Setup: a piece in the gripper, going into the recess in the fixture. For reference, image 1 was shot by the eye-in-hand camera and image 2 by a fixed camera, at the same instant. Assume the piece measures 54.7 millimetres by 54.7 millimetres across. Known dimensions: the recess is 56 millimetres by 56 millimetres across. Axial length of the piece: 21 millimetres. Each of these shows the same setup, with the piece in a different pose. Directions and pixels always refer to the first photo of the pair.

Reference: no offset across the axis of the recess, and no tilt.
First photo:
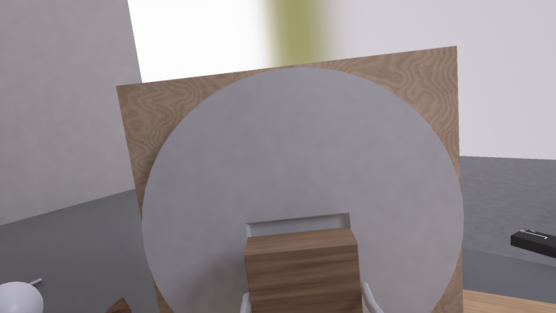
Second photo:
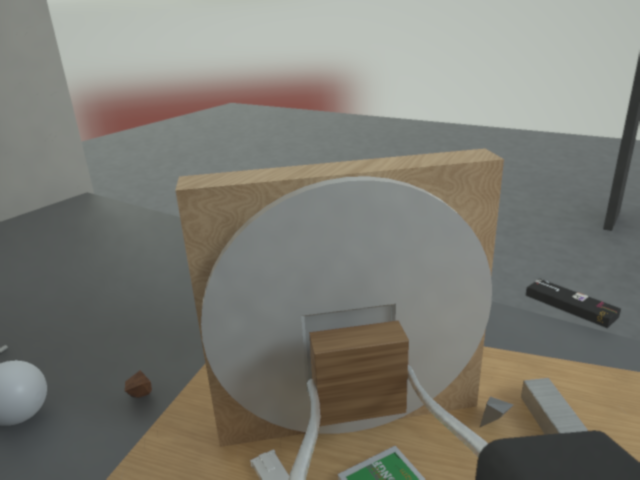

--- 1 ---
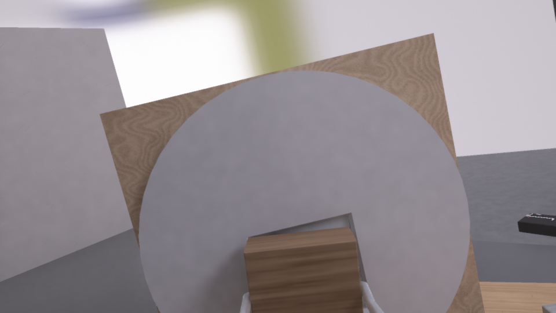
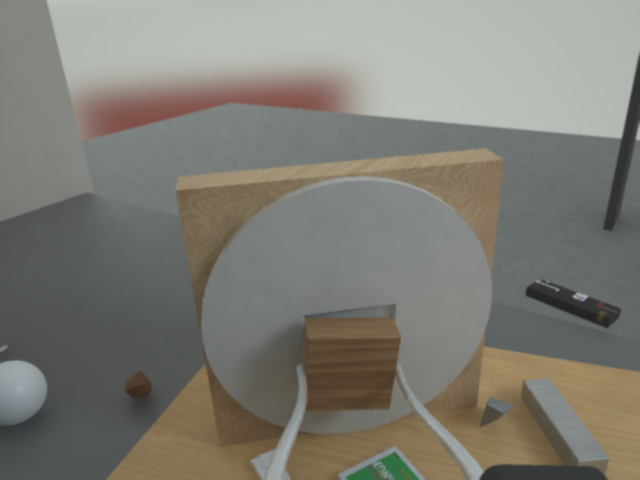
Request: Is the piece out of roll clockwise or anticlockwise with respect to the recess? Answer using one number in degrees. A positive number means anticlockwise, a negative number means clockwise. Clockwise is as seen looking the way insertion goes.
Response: -7

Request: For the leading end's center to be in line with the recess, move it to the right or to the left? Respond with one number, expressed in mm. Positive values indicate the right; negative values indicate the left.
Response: 4.4

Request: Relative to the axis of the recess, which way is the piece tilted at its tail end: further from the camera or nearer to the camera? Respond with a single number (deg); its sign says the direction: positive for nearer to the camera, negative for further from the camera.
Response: 0

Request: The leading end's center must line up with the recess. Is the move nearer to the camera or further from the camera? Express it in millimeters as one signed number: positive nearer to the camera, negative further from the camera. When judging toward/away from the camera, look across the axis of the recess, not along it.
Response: -1.0

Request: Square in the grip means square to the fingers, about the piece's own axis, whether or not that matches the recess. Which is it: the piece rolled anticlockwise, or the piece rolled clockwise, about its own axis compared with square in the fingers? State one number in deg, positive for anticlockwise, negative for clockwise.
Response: 0
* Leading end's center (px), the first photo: (304, 279)
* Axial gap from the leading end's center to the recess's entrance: 5.7 mm
